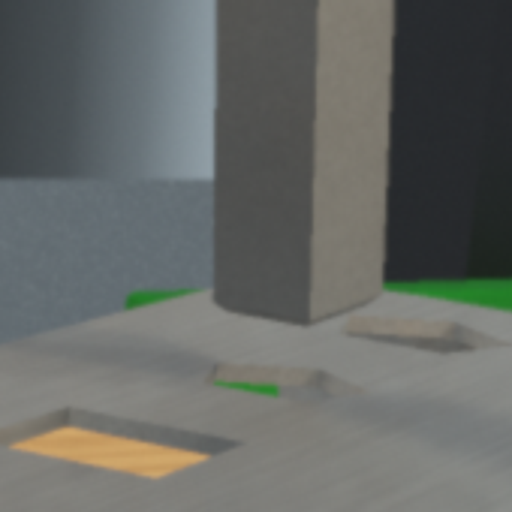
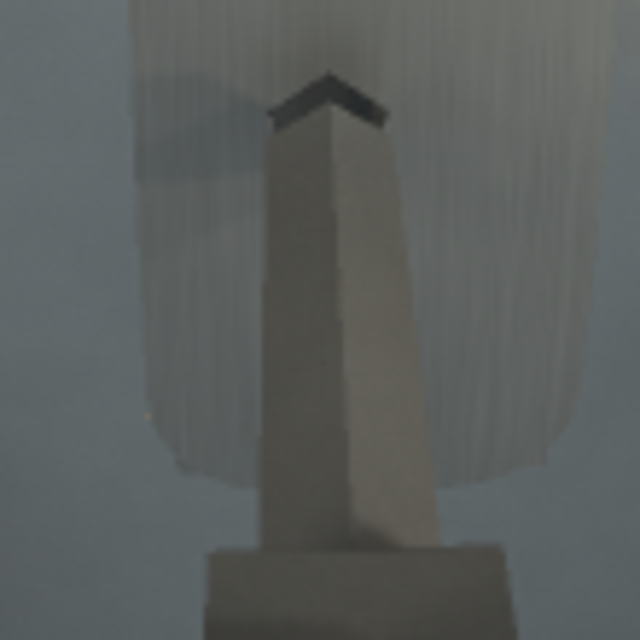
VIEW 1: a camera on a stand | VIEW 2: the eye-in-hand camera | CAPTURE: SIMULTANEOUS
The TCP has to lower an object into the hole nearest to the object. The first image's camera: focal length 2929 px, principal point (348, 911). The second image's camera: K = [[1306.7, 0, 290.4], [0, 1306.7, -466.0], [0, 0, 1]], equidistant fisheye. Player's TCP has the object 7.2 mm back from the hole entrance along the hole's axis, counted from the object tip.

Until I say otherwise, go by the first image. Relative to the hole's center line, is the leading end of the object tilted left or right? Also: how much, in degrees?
right, 4.1°

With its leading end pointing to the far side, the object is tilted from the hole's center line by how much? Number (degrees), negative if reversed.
10.2

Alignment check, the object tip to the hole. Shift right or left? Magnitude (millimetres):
0 mm

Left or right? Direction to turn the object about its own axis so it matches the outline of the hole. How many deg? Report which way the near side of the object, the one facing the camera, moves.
0.0°
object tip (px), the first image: (292, 300)
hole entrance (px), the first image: (282, 381)
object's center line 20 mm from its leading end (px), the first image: (297, 77)
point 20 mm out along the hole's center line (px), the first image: (304, 155)
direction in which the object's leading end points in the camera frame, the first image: [-0.03, 0.85, 0.53]
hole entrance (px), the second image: (328, 129)
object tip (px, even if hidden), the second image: (328, 148)
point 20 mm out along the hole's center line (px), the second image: (333, 203)
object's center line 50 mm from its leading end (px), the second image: (344, 459)
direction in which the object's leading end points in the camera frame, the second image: [0.00, -0.19, 0.98]
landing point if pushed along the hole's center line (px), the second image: (327, 123)
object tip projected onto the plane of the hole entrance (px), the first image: (284, 379)
